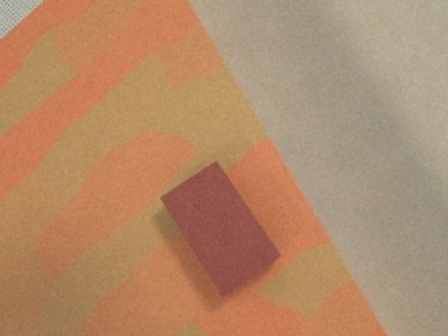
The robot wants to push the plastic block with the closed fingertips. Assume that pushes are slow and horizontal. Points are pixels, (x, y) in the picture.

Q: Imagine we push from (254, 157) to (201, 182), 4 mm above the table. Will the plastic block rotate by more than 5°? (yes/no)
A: yes
